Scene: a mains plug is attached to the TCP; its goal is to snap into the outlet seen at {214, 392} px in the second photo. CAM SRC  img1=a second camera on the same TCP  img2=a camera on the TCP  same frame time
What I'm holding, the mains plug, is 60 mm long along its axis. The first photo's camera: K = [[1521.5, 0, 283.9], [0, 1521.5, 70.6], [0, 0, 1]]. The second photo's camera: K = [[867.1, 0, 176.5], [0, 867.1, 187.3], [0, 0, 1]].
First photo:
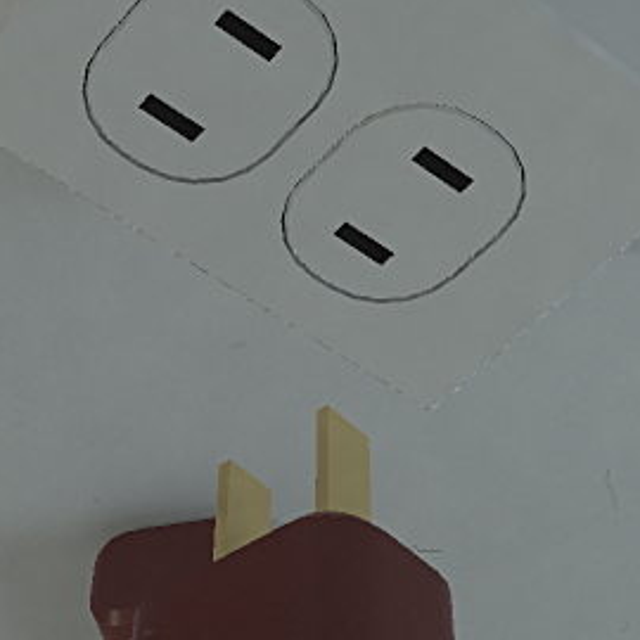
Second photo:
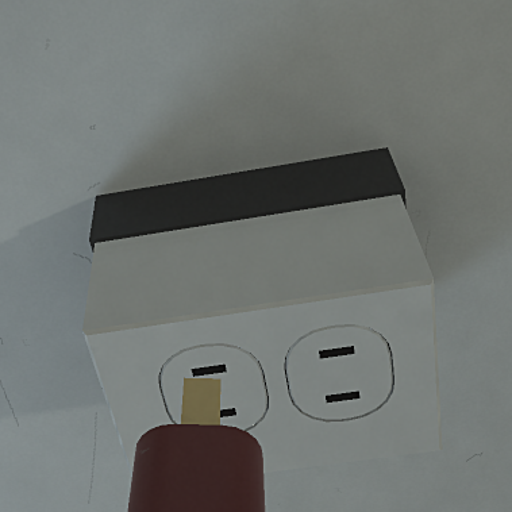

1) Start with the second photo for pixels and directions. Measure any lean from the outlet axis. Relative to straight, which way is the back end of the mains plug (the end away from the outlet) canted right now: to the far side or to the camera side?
Camera side
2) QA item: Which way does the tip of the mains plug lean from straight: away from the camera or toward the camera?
The tip leans 3.6° away from the camera.
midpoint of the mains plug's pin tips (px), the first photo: (293, 448)
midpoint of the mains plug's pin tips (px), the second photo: (202, 408)
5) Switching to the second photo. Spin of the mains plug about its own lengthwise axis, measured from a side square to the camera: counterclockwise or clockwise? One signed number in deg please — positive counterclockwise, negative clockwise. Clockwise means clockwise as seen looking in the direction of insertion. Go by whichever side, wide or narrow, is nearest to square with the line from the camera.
1.9
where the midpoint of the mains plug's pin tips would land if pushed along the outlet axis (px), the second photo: (200, 327)
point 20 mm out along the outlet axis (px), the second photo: (217, 470)
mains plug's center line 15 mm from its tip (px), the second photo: (199, 473)
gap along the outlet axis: 21.3 mm
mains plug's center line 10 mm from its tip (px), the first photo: (292, 533)
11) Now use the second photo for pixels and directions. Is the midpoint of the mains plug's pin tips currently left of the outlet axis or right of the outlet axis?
left
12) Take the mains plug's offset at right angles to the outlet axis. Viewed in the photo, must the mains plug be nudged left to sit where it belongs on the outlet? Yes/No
No
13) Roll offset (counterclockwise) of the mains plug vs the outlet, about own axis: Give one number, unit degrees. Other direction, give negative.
-10.1
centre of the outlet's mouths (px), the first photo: (402, 207)
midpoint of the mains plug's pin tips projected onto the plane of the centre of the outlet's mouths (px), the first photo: (293, 306)
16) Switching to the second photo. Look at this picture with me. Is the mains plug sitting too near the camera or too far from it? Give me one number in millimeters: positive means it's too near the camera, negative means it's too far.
+18.0 mm
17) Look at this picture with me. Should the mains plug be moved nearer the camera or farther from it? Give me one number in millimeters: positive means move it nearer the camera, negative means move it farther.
-18.0 mm
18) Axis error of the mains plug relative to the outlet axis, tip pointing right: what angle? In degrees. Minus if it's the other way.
2.8
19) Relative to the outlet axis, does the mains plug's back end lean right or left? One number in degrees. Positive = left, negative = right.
2.8
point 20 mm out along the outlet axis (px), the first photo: (415, 334)
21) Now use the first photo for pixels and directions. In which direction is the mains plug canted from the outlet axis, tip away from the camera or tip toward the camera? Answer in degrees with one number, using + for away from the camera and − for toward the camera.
-4.5
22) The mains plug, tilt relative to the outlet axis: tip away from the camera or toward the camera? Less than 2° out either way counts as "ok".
toward
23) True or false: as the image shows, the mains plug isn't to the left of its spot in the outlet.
False
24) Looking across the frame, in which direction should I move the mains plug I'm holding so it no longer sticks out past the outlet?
To the right.
